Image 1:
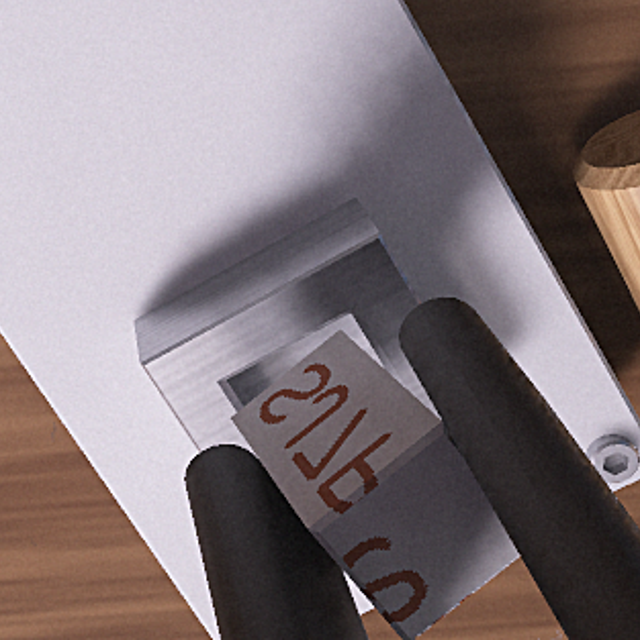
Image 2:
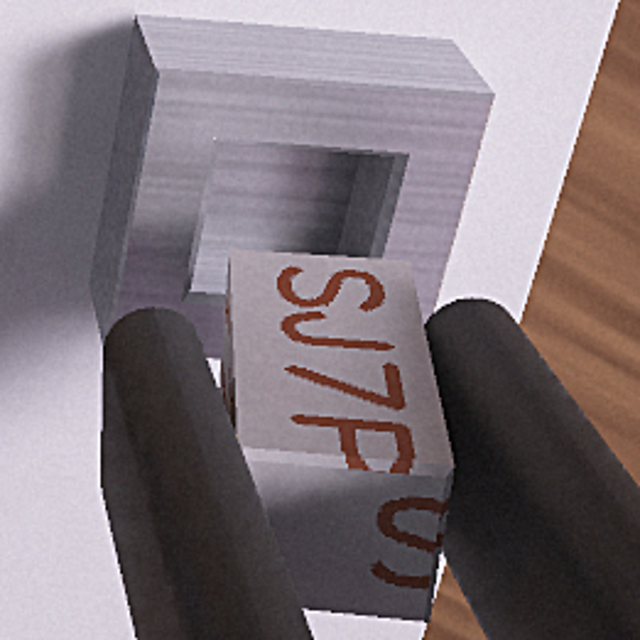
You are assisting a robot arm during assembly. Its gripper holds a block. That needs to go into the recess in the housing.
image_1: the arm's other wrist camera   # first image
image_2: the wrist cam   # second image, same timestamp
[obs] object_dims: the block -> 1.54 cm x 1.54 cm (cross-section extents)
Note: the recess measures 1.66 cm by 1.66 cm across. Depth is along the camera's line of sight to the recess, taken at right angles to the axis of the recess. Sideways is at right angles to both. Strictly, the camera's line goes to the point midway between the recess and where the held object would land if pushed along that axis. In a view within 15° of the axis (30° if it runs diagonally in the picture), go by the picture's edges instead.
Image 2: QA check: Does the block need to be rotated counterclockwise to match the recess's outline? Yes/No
No
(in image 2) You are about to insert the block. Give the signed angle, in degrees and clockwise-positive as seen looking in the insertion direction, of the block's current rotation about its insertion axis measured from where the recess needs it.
-7°
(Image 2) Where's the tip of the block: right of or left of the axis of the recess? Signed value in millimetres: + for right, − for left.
-1.9
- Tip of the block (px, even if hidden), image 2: (310, 322)
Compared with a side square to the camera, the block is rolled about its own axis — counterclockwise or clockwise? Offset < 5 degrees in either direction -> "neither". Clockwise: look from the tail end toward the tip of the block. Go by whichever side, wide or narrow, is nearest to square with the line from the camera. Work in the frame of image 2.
Clockwise
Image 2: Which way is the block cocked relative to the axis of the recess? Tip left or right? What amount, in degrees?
Right, 10 degrees
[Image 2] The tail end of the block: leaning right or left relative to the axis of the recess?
Left
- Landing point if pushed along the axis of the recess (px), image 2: (284, 263)
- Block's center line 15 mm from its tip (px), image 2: (322, 428)
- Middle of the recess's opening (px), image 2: (292, 230)
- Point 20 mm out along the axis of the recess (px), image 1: (361, 495)
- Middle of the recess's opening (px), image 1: (323, 404)
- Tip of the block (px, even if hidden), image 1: (325, 421)
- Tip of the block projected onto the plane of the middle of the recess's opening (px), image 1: (308, 380)
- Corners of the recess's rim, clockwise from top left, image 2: (222, 147), (398, 161), (359, 309), (191, 296)
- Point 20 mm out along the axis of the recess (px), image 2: (349, 353)
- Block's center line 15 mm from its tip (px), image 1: (373, 477)
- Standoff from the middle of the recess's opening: 10.0 mm
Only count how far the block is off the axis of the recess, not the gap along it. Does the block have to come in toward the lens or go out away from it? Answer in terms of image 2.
in
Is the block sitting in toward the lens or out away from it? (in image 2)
out
